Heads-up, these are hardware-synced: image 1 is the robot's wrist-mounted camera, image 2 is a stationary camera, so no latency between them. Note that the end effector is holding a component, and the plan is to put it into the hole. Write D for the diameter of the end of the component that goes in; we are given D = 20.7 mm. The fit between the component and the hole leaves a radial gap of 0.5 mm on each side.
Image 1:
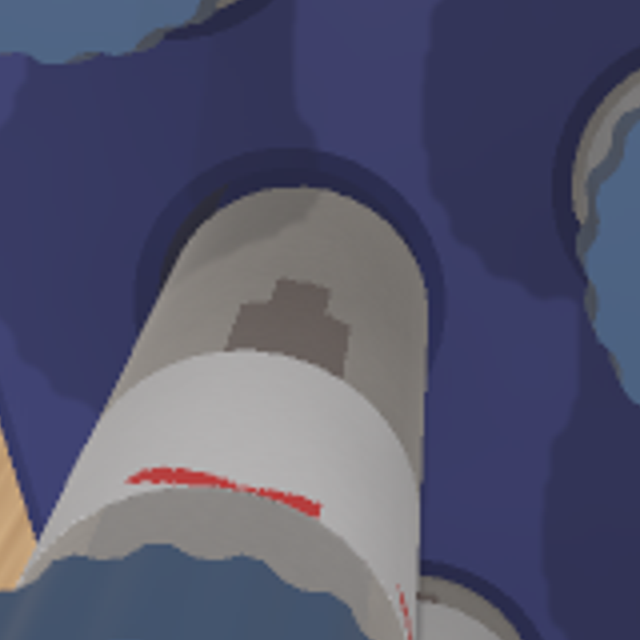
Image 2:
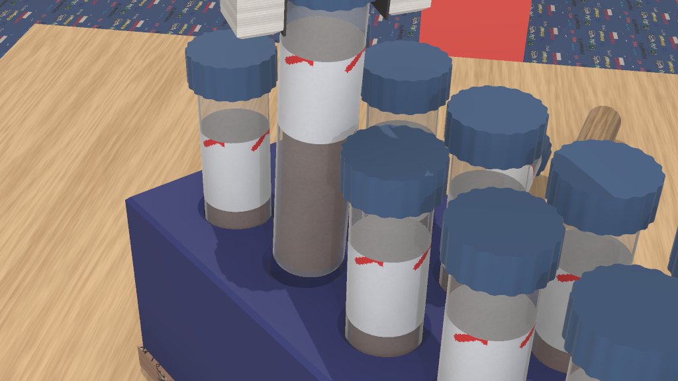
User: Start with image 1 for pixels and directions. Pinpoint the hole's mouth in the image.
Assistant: (289, 303)
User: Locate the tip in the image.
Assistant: (298, 311)
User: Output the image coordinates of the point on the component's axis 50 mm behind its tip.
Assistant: (242, 528)
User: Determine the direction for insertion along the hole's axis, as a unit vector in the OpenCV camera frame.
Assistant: [0.00, -0.14, 0.99]
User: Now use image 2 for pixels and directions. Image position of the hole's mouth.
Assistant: (305, 260)
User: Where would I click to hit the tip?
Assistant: (308, 254)
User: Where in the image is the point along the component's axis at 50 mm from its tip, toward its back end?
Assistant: (318, 113)
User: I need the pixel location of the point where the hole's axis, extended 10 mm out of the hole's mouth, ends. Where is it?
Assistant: (305, 232)
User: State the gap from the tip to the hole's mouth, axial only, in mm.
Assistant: 2.3 mm
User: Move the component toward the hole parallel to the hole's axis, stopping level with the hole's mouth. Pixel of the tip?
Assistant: (308, 260)
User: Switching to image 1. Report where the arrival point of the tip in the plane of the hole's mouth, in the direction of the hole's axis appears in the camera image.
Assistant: (300, 307)
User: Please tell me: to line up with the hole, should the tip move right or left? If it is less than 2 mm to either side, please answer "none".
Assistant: none
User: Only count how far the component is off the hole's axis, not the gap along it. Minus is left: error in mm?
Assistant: 0.8 mm
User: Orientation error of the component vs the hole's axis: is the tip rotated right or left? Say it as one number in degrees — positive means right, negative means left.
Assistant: 0
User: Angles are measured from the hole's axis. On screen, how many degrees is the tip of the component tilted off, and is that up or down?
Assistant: 7°, up
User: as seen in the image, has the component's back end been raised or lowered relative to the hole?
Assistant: it's been lowered.
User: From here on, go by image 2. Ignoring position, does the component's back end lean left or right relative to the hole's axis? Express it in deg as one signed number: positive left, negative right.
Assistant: -3
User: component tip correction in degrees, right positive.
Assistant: 3
